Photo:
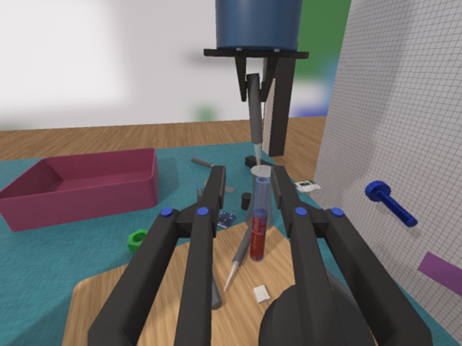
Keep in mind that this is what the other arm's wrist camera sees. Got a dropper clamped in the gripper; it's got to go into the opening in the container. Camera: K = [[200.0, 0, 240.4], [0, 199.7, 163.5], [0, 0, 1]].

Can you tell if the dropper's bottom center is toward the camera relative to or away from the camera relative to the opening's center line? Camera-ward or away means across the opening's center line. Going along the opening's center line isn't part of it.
away
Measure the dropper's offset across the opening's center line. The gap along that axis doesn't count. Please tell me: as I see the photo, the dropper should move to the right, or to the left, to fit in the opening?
To the right
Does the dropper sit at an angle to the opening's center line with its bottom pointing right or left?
right
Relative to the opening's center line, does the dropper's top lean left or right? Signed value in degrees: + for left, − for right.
7
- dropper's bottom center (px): (259, 174)
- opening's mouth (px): (263, 179)
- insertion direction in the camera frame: [-0.02, 0.90, 0.44]
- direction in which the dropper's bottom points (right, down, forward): [0.10, 0.91, 0.41]
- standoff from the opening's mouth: 2.6 mm
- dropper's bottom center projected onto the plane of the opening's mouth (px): (259, 176)
